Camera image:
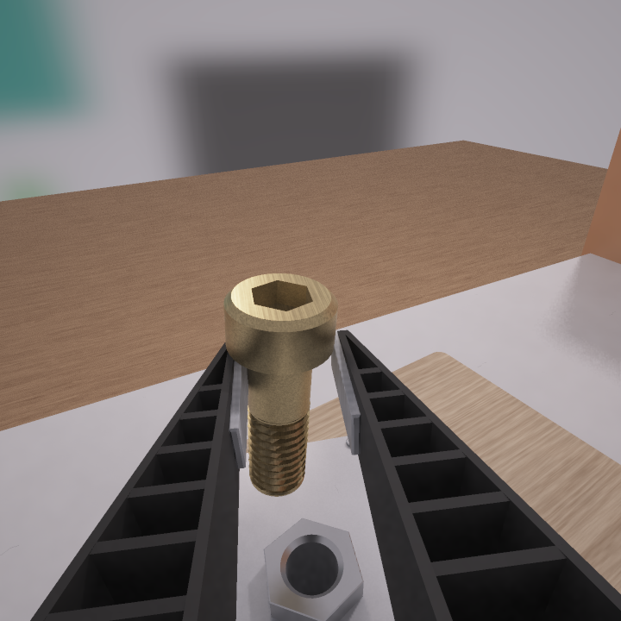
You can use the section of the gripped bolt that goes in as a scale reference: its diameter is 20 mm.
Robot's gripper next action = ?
Tilt the gripped bolt's top 5° to the left, pivoting on its leading end. Move the gripped bolt 10.4 mm to the right and 9.0 mm toward the viewer. Then guide it straight in.
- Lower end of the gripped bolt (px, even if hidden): [277, 474]
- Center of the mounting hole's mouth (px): [311, 564]
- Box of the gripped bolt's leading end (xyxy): [251, 453, 302, 496]
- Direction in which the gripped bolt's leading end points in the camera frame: [-0.05, 0.86, 0.50]
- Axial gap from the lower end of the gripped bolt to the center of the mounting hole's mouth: 41.9 mm
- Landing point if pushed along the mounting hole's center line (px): [283, 544]
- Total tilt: 5°
